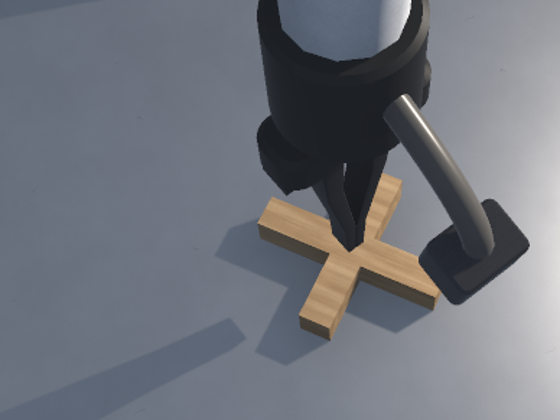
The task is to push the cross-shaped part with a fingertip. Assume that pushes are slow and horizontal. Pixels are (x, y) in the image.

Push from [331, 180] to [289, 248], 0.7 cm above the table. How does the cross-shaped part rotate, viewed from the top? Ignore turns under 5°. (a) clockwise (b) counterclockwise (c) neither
b
